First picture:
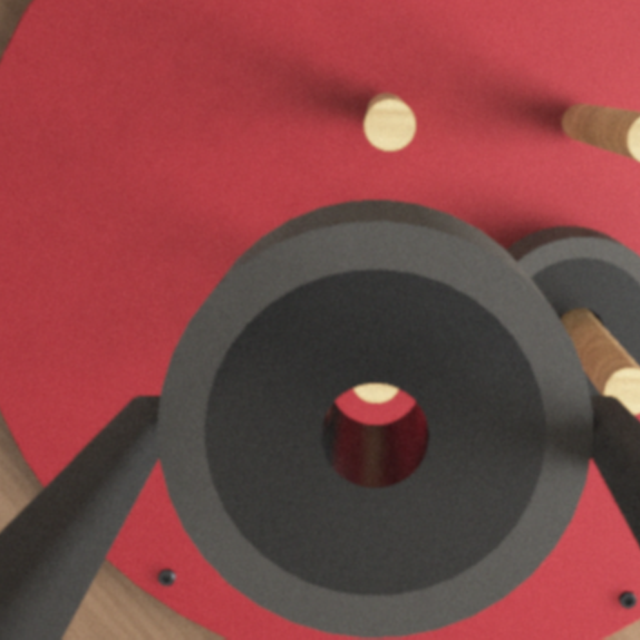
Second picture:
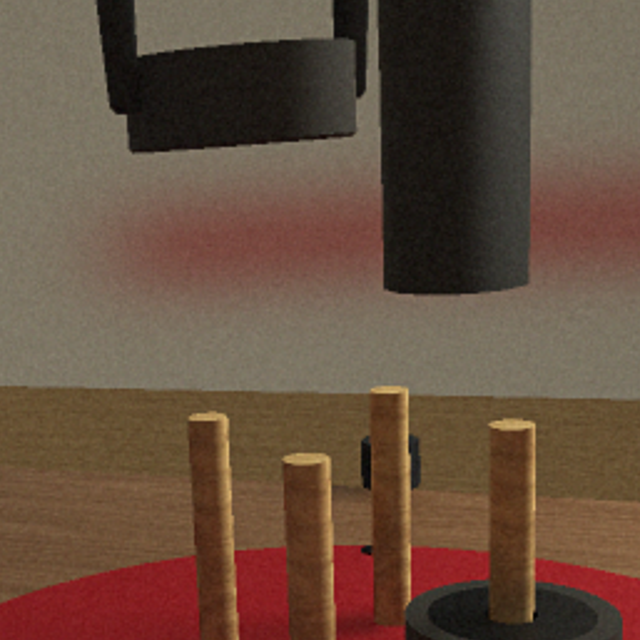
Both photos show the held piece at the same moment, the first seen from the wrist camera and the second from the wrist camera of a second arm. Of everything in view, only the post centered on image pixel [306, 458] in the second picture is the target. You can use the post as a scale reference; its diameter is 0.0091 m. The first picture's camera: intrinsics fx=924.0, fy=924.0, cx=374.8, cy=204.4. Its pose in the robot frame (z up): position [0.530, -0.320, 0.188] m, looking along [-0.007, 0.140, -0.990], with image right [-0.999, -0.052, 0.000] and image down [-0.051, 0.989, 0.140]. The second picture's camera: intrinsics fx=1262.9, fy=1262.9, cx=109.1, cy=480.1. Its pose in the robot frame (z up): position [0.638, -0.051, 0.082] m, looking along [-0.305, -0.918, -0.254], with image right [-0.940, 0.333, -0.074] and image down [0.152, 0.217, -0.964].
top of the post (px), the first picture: [376, 379]
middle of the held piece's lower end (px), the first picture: [375, 380]
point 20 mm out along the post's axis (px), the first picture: [376, 418]
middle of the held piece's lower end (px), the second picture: [241, 145]
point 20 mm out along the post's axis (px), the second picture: [302, 356]
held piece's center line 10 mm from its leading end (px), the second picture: [239, 91]
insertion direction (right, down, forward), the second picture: [0.07, 0.96, 0.25]
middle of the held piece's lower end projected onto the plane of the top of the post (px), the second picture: [255, 440]
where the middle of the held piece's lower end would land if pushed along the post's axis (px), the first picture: [375, 274]

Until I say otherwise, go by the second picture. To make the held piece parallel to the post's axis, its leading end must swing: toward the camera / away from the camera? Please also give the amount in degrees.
0°

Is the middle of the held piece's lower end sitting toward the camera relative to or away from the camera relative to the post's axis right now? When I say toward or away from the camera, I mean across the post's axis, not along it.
away
